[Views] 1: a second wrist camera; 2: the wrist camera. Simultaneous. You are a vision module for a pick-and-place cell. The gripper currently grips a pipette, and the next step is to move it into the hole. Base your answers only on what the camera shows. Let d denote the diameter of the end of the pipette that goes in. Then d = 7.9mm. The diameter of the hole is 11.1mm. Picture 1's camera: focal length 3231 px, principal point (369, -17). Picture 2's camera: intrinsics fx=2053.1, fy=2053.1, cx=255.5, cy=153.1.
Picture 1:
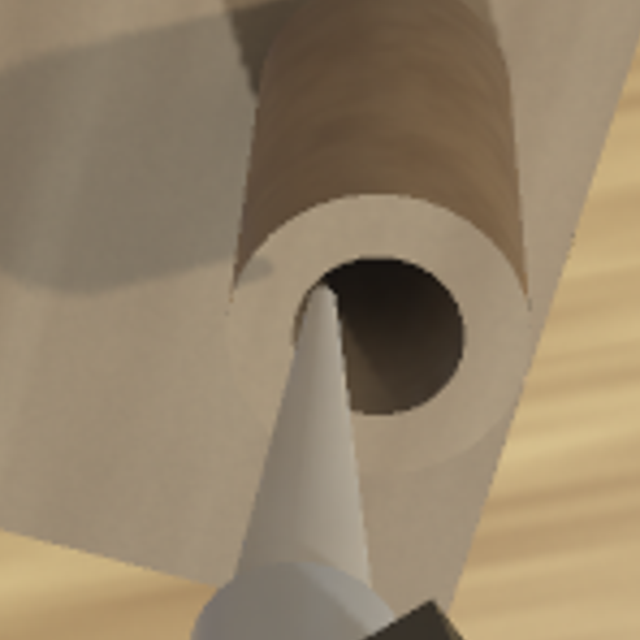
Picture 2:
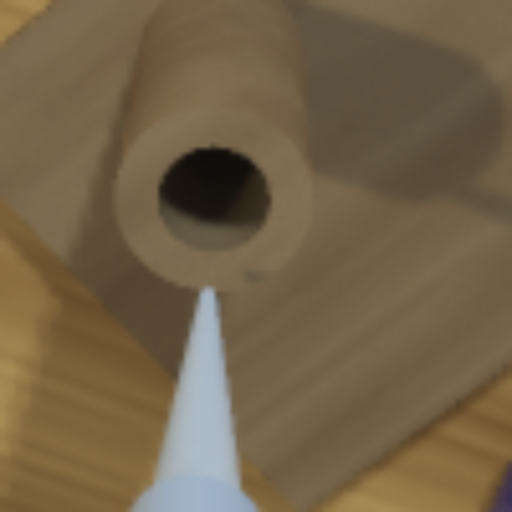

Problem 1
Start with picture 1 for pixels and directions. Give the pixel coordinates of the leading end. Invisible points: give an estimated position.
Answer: (322, 298)

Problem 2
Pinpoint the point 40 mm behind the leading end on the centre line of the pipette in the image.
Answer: (299, 620)

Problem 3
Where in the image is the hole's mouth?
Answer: (378, 336)

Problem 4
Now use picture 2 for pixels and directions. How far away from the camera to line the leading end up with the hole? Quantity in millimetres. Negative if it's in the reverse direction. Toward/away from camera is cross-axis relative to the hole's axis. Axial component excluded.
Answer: -6.7

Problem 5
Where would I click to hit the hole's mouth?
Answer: (214, 200)

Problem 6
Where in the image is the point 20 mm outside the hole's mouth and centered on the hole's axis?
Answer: (209, 283)

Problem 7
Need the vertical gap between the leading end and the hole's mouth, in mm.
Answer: 7.6 mm

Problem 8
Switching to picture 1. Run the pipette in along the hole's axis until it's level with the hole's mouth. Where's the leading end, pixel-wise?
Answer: (325, 251)

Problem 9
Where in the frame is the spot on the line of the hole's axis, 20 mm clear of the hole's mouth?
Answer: (374, 476)

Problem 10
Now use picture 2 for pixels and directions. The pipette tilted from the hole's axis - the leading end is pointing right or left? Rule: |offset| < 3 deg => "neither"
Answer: neither

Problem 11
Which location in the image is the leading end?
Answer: (207, 295)

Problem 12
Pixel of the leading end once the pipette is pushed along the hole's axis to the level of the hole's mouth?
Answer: (209, 263)
